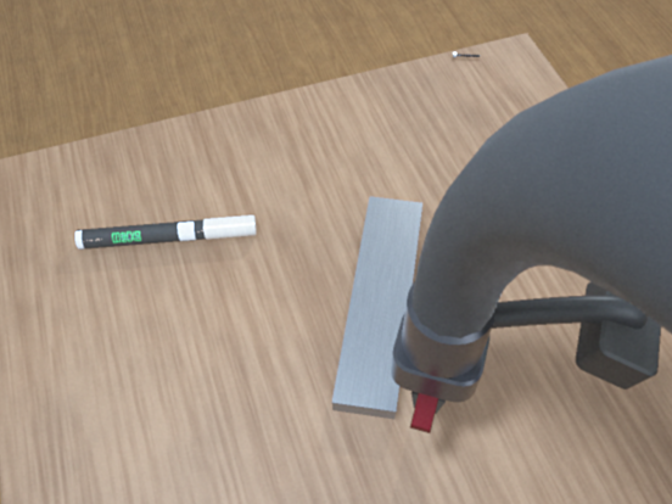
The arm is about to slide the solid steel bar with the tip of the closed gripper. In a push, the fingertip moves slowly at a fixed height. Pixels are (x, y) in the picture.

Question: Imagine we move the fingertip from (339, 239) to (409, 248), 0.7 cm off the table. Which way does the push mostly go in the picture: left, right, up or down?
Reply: right

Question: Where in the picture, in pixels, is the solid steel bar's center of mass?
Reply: (381, 298)

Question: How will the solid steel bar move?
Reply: It slides, and turns clockwise by about 25° (seen from above).
